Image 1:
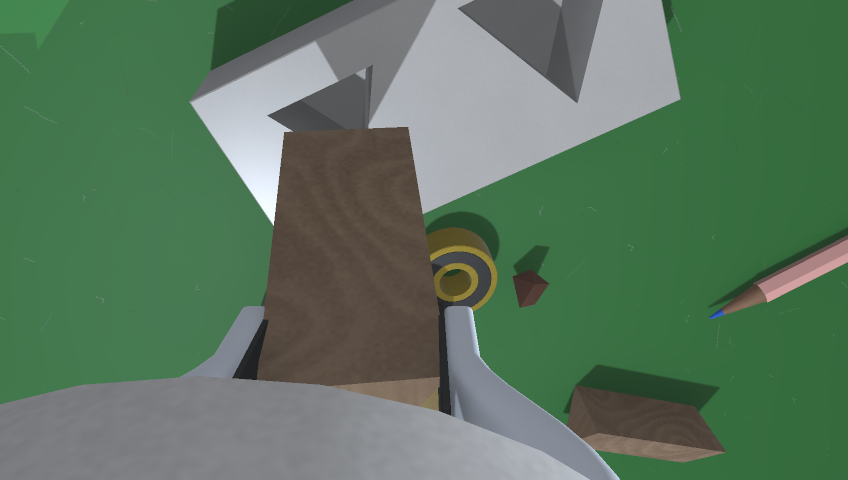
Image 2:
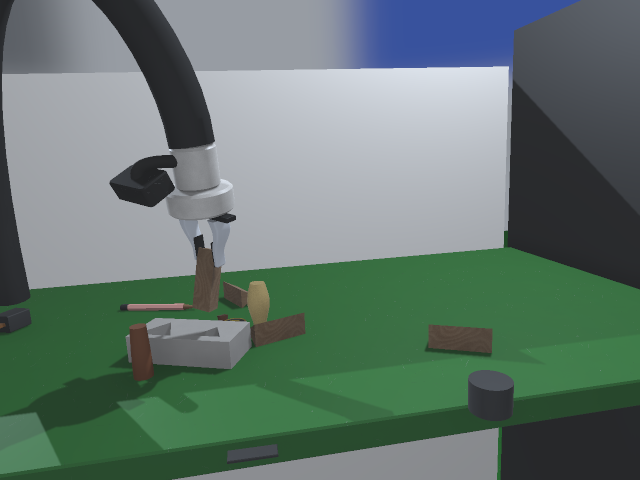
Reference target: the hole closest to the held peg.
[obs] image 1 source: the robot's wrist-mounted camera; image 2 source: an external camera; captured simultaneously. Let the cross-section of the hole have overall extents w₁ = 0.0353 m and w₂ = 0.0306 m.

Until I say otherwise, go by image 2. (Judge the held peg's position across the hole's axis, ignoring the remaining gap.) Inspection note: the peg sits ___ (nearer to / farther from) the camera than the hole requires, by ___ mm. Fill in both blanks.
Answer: Farther from, 3.0 mm

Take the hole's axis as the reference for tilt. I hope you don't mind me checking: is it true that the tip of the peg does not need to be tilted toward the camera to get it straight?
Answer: Yes

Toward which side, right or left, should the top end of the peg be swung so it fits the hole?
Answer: left

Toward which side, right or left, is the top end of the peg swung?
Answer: right

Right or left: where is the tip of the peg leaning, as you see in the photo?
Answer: left

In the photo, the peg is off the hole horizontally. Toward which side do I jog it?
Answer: The right side

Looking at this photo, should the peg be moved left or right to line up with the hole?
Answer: It should be moved right.
